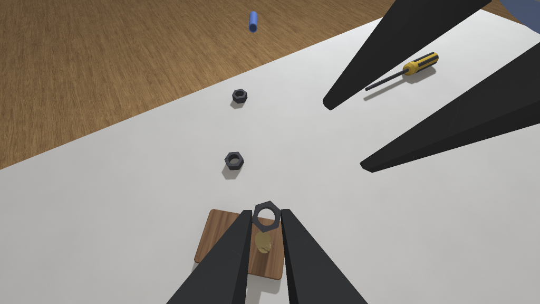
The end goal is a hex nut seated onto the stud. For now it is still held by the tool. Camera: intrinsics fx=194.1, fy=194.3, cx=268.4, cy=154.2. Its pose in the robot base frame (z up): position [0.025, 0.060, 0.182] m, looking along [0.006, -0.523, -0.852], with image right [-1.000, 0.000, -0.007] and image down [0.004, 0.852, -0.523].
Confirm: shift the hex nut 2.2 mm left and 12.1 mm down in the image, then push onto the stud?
No. Tilt the hex nut's upper end 4° left and 7° up in the image, pivoting on its leading end. Then make that move, and push it straight on.
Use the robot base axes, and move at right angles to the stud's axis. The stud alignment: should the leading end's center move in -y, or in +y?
+y
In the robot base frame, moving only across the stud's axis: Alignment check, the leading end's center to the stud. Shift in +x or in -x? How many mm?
+x, 2.2 mm
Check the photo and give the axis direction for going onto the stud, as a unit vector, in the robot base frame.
[0.00, 0.00, -1.00]
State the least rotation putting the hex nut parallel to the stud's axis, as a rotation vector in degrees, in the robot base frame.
[7, 4, 0]
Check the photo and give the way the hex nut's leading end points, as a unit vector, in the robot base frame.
[0.07, -0.13, -0.99]
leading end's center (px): (266, 217)
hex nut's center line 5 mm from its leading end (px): (266, 216)
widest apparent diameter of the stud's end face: 17 px
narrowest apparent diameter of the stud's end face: 16 px
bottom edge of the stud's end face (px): (262, 247)
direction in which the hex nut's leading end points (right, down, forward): [-0.06, 0.41, 0.91]
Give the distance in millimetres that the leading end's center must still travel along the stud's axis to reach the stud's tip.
Unclear when looking along the axis: about 0 to 8 mm. A look from the side would settle it.
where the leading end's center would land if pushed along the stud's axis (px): (266, 218)
